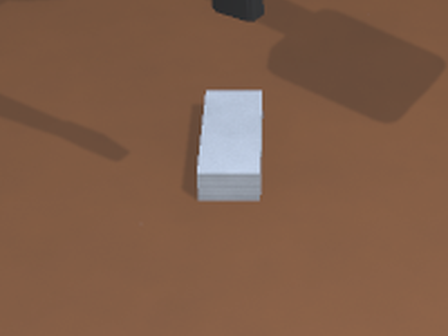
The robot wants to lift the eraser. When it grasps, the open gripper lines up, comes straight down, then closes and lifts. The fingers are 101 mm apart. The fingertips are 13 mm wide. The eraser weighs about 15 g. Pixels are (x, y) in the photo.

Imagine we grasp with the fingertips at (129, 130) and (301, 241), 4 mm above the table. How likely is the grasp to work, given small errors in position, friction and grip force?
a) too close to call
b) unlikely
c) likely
a
